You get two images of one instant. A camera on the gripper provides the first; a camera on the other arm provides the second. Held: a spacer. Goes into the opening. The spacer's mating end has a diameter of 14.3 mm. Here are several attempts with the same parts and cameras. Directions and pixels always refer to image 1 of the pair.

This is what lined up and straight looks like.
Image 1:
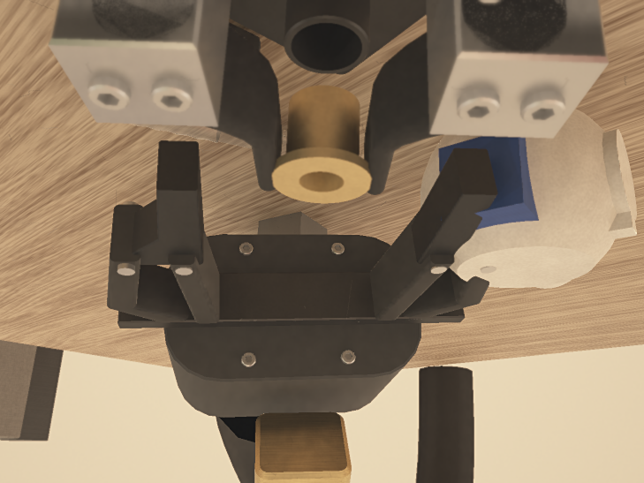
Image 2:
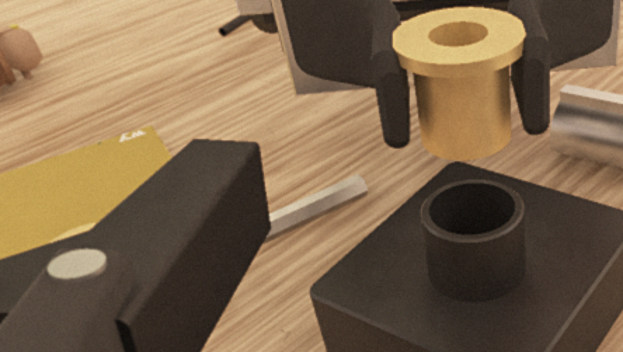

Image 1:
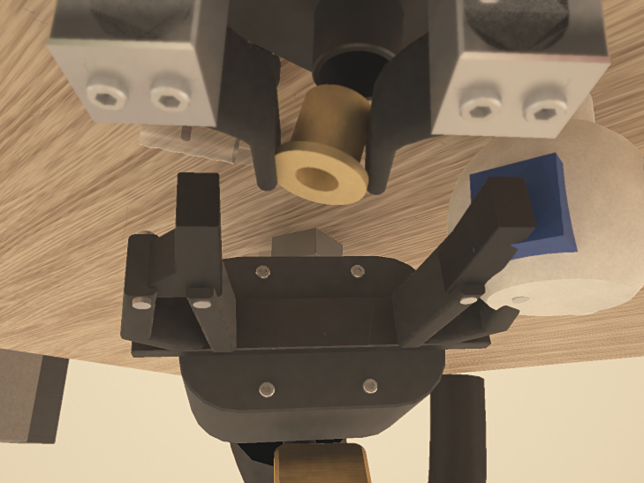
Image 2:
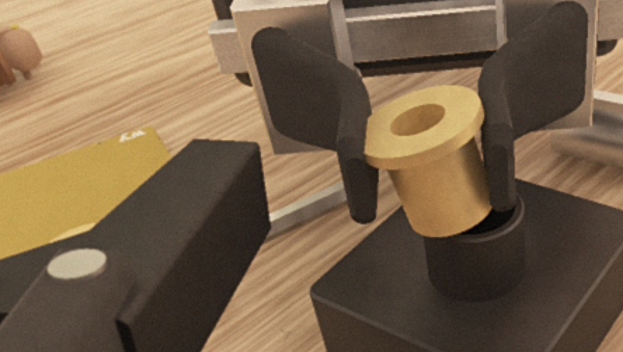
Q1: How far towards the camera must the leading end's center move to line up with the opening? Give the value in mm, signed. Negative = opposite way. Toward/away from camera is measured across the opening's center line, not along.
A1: 5
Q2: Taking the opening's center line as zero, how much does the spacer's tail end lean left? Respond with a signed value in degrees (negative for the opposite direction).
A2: 13
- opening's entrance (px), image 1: (357, 76)

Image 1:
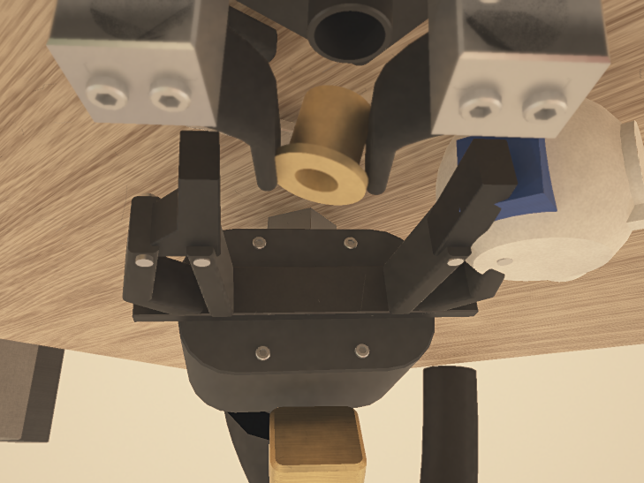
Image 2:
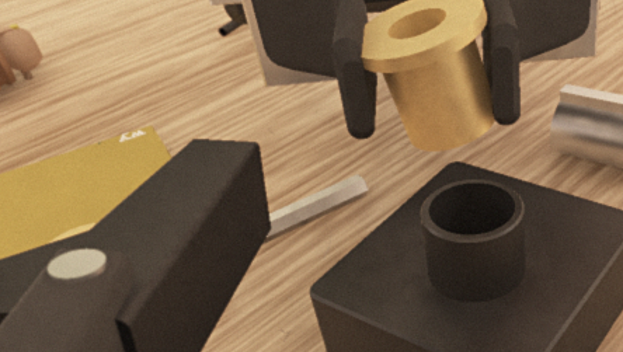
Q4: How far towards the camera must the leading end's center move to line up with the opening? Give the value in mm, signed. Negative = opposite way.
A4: 1
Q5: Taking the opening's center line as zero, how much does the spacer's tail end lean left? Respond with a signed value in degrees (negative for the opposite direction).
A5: 13
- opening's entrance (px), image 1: (349, 36)

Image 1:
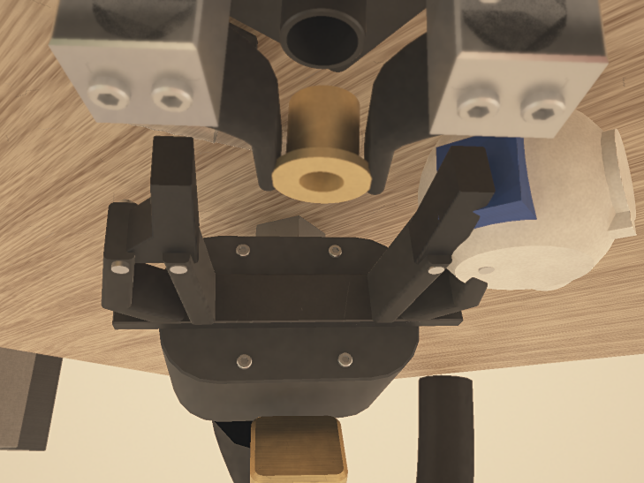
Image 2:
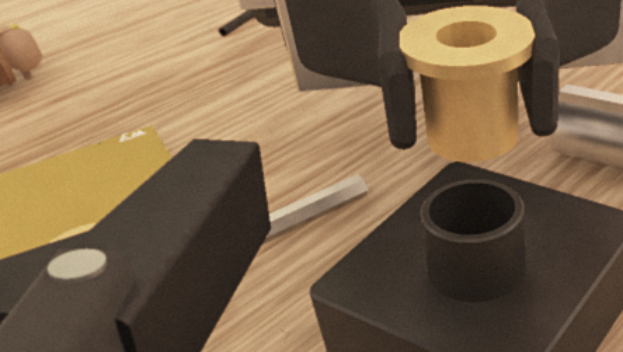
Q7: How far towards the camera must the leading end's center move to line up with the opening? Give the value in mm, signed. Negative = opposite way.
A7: 1
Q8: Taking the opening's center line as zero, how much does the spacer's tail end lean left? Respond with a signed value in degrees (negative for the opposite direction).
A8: 0
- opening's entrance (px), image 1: (322, 42)

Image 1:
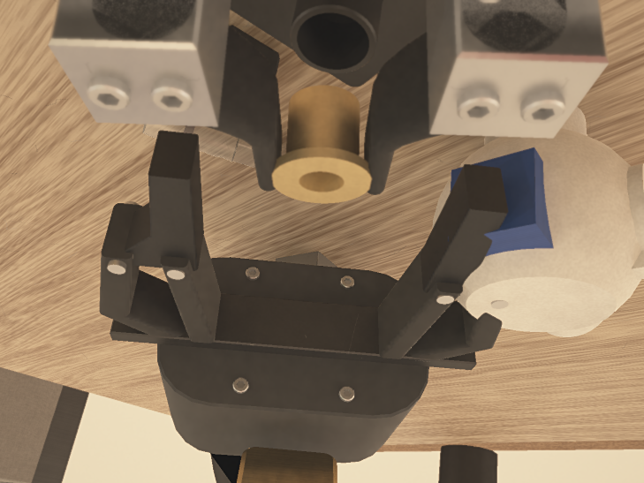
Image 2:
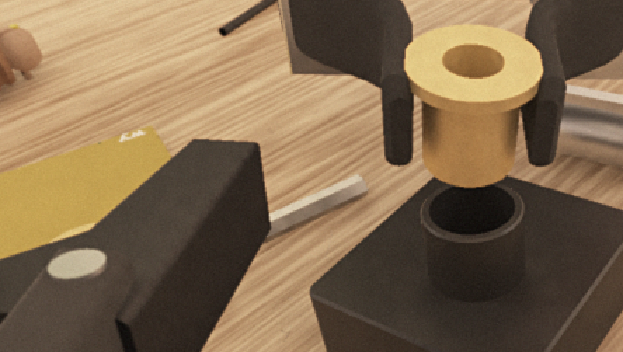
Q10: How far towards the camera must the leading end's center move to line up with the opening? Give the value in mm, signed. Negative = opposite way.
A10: 4
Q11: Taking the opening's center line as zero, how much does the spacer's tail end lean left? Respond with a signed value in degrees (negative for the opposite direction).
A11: -6
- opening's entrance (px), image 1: (332, 42)
